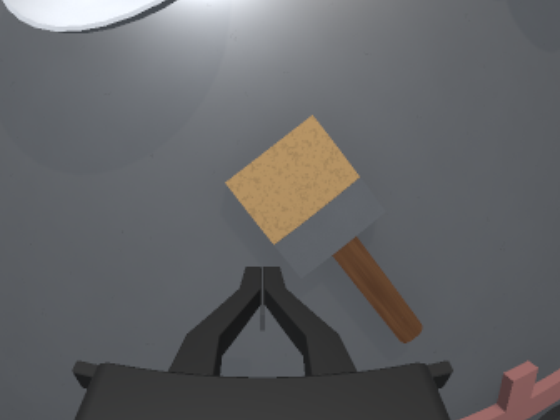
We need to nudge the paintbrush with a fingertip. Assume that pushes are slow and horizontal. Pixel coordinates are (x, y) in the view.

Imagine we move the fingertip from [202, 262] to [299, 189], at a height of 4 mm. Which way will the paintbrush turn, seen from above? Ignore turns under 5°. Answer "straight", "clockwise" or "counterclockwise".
clockwise
